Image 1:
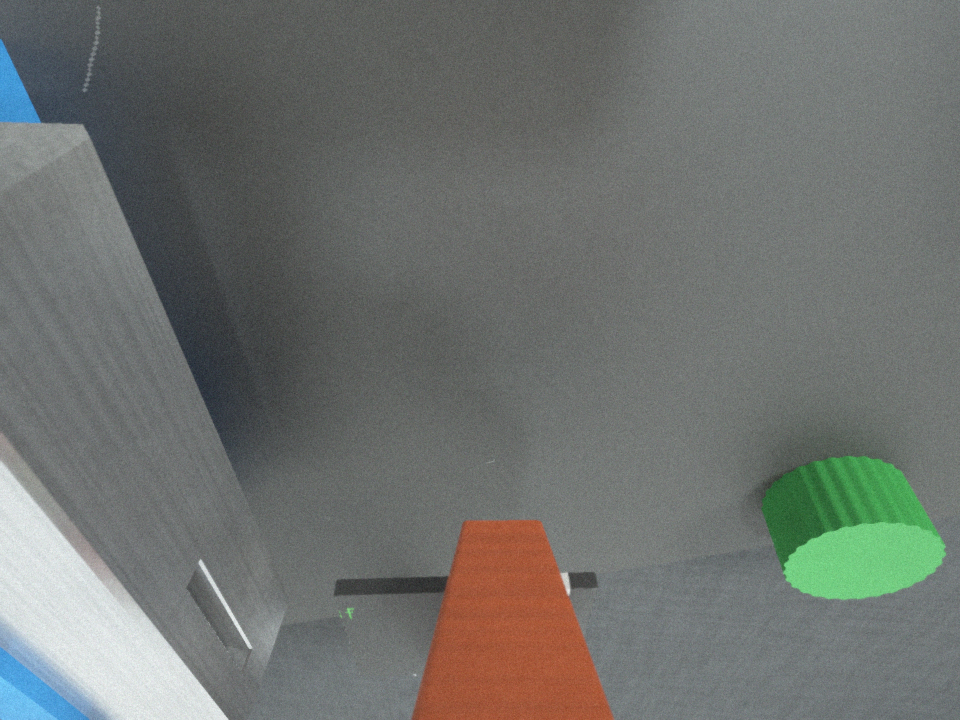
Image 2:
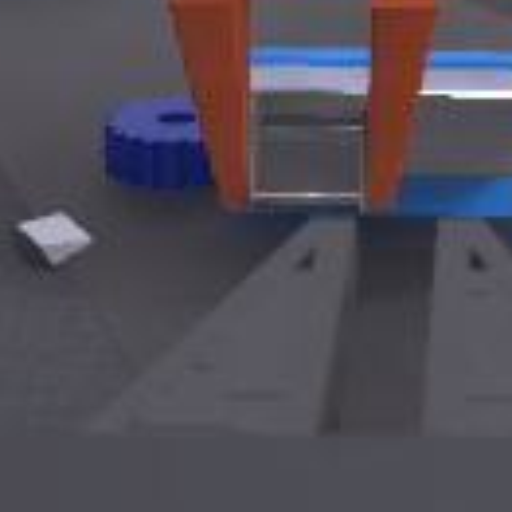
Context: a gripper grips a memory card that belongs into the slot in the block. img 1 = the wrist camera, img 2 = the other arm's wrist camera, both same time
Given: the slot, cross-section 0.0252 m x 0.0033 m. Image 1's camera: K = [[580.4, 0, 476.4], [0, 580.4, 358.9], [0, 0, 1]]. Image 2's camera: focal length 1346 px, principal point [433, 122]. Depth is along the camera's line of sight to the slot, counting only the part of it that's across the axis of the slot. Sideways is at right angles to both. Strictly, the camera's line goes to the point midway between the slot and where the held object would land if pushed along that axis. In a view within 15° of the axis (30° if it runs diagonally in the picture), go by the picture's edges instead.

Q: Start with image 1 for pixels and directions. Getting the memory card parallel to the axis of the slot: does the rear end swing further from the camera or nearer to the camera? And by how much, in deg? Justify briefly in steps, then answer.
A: If it were straight, the memory card would be seen about 77° from end-on
It's seen about 79° from end-on
Its rear end leans 79 - 77 = 2° further from the camera, so its leading end points nearer to the camera
=> 2° nearer
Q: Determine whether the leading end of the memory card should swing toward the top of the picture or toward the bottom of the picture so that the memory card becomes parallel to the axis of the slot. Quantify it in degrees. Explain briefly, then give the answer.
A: Leading end at [348, 632]
30 mm back along its center line: [570, 625]
If it were straight, that would be at [573, 651]
The difference has a component of 25.8 px toward the top of the picture
At about 8.28 px/mm, that's 25.8 / 8.28 = 3.1 mm
Its rear end leans asin(3.1 / 30) = 6° that way, so its leading end points toward the bottom of the picture
=> 6° up
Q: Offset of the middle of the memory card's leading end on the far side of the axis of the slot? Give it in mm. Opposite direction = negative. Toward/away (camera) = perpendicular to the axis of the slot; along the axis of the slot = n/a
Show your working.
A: Image 1: leading end at [348, 632], slot at [223, 621]
Image 2: leading end at [311, 144], slot at [313, 121]
Let g be the gap along the axis, d the offset away from image 1's camera, and s the offset downward in image 1
s ≈ 0.0 mm
In image 1 it looks 15.9 mm out along the axis: 0.92 g + 0.4 d = 15.9
In image 2 it looks 0.3 mm across the axis (right is positive): -0.87 d - 0.5 s = 0.3
Solving: g = 17.4 mm, d = -0.3 mm
=> -0.3
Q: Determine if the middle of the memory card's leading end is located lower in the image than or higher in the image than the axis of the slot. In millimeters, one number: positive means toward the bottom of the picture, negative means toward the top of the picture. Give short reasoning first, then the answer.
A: Leading end at [348, 632], slot at [223, 621]
Gap along the axis ≈ 17.5 mm
Pushed straight in, it lands at [222, 621]
Its miss has a component of 0.3 px toward the top of the picture
Scale that way ≈ 8.24 px/mm
Offset = 0.3 / 8.24 = 0.0 mm
=> 0.0
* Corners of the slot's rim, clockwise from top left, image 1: [200, 562], [251, 649], [243, 672], [188, 587]
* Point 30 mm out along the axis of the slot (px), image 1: [441, 640]
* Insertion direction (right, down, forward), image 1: [-1.00, -0.05, 0.06]
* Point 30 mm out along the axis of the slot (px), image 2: [307, 162]
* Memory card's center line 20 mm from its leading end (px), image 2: [307, 182]
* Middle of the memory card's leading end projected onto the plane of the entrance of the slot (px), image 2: [314, 121]
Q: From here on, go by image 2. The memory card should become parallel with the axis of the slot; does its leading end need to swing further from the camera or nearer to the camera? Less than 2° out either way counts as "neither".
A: Further
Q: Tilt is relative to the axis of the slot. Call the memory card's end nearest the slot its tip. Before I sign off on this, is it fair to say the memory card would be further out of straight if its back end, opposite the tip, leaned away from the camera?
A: Yes
